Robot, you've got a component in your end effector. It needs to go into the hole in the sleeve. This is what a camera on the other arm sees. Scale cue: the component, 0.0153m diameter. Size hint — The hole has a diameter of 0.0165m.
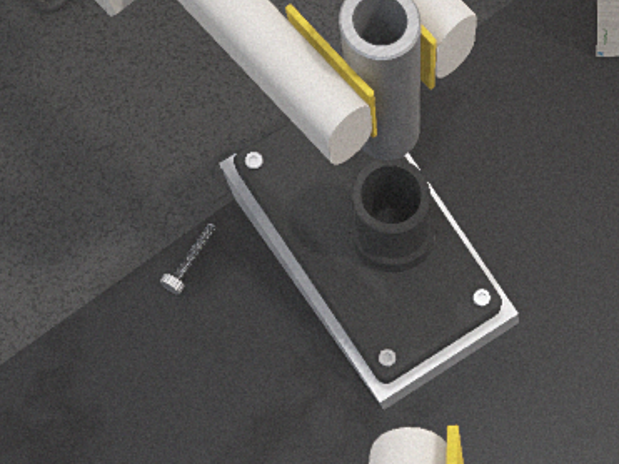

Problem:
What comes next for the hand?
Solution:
It's lined up and straight, so slide it straight in.
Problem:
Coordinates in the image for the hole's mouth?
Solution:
[391, 194]
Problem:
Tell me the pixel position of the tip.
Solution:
[386, 128]
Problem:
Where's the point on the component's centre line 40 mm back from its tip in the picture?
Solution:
[381, 42]
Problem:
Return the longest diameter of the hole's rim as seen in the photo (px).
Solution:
61 px
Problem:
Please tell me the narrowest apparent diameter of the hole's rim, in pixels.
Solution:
57 px
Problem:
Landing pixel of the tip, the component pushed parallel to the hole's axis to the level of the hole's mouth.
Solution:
[390, 195]
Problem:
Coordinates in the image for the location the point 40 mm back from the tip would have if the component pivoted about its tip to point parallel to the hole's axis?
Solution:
[381, 42]
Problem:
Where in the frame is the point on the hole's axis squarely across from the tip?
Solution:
[387, 127]
